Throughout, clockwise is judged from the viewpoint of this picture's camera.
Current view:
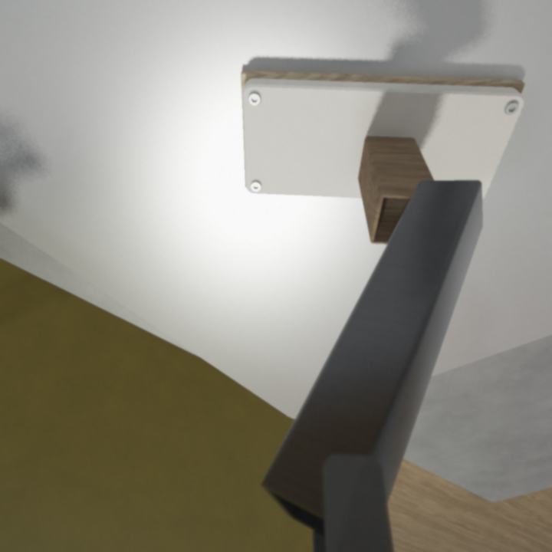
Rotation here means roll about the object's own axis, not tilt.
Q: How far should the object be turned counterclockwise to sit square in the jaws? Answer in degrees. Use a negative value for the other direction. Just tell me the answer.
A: -18.7
